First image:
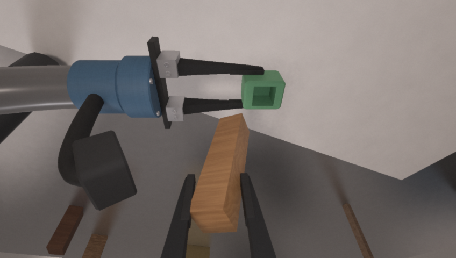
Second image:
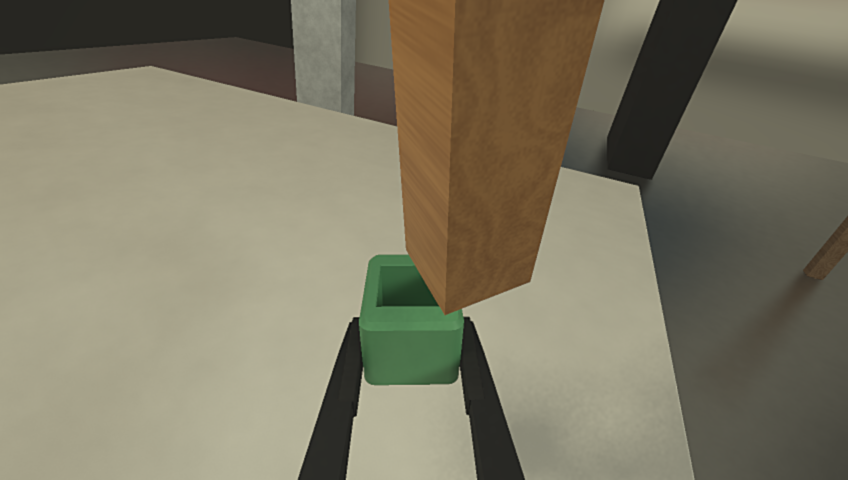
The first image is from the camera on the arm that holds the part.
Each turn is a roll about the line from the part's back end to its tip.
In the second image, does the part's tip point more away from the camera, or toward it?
away
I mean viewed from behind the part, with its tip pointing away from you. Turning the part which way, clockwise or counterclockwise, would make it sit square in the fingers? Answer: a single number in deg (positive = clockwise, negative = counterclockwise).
22
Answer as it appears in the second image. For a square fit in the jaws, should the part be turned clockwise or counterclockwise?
clockwise
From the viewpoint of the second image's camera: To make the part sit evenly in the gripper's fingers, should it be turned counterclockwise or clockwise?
clockwise
